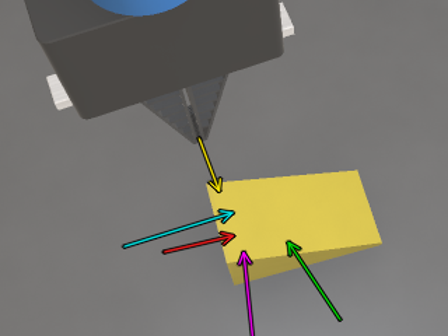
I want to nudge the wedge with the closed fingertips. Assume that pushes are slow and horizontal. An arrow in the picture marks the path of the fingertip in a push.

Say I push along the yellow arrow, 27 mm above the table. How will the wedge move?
It slides, and turns counterclockwise by about 5° (seen from above).
